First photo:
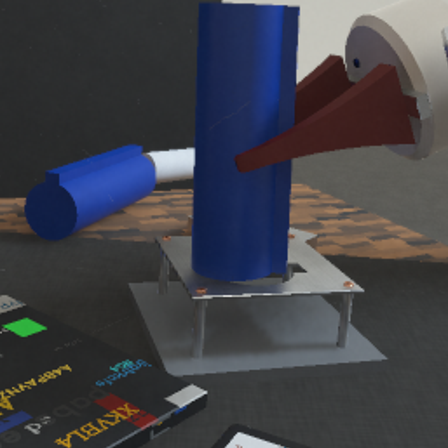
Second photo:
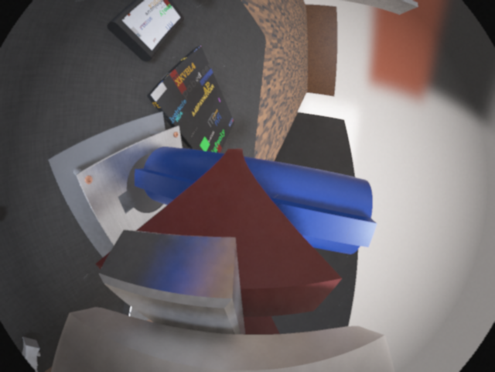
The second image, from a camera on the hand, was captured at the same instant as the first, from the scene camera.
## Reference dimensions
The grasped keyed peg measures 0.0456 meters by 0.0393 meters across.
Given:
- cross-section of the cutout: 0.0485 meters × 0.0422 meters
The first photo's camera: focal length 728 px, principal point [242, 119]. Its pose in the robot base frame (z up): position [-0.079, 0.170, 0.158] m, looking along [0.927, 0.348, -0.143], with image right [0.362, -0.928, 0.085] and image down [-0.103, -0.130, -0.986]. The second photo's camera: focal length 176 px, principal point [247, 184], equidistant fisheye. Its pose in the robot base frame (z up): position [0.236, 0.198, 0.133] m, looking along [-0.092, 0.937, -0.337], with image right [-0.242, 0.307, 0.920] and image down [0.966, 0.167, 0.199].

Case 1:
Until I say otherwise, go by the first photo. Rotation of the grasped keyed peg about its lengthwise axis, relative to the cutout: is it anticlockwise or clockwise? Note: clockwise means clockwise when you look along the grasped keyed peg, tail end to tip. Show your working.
Across its tip, its midline runs from [185, 263] to [280, 269]
Matched to the cutout, that would run from [185, 269] to [277, 263]
So it's rolled about 23° clockwise
Final answer: clockwise
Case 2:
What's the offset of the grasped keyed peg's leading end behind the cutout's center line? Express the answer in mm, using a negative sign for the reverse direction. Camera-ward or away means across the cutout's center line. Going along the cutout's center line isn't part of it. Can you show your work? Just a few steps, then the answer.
The first photo: tip at [232, 266], cutout at [250, 269]
The second photo: tip at [163, 174], cutout at [151, 183]
Let g be the gap along the axis, d the offset away from the first photo's camera, and s the offset to the right in the first photo
s ≈ -8.8 mm
In the first photo it looks 0.5 mm out along the axis: 0.94 g + 0.34 d = 0.5
In the second photo it looks -9.2 mm across the axis (down is positive): 0.92 d + 0.4 s = -9.2
Solving: g = 2.8 mm, d = -6.2 mm
Final answer: -6.2
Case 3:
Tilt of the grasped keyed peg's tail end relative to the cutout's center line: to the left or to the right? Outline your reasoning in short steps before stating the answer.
Tip at [232, 266]
50 mm back along its center line: [236, 163]
If it were straight, that would be at [241, 164]
The difference has a component of 5.0 px to the left
At about 2.14 px/mm, that's 5.0 / 2.14 = 2.3 mm
Its tail end leans asin(2.3 / 50) = 3° that way, so its tip points to the right
Final answer: left
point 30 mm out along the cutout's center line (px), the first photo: [255, 209]
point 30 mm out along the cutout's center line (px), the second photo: [182, 194]
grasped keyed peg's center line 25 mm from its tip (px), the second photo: [190, 180]
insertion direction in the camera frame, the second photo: [-0.92, -0.20, 0.34]
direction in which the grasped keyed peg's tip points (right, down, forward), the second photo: [-0.94, -0.19, 0.29]
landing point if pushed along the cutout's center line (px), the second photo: [161, 173]
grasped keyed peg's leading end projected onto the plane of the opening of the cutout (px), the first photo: [231, 272]
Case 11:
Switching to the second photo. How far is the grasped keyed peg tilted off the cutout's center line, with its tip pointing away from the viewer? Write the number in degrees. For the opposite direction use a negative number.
-3
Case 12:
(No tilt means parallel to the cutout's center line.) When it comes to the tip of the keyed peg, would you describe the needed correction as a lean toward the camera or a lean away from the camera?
Away
